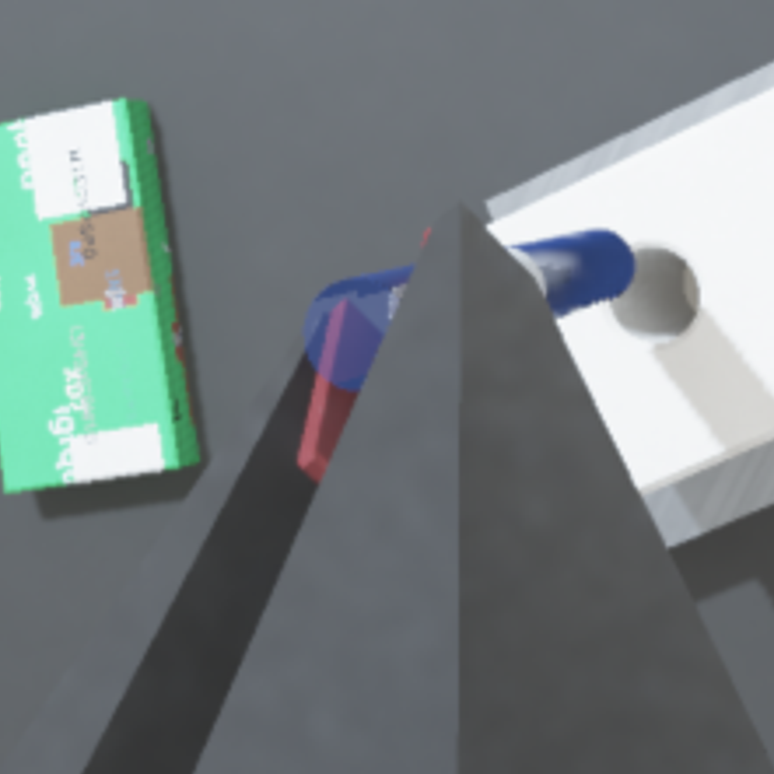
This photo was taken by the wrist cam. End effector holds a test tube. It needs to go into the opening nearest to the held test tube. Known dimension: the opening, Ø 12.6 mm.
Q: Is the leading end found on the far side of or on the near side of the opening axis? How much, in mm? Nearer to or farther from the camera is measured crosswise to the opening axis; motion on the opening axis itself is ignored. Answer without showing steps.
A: 3 mm to the far side
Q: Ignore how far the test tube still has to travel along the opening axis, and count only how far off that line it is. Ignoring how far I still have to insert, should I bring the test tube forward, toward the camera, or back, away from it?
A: I should bring it forward.
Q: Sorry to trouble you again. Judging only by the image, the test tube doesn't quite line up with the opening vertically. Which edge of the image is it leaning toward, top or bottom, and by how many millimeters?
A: Top, 5 mm
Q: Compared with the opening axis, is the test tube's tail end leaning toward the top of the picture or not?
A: No
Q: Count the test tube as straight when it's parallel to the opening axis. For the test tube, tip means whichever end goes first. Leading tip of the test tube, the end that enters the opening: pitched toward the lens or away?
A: Away
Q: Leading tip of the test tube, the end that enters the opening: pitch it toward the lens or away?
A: Toward the lens
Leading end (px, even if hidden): (600, 264)
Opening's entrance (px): (651, 294)
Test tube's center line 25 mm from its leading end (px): (550, 278)
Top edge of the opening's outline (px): (644, 247)
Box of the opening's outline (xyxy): [605, 246, 698, 343]
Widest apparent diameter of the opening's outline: 97 px
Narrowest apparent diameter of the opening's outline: 92 px
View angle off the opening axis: 15.6°
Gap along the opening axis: 12 mm
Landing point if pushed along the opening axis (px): (627, 261)
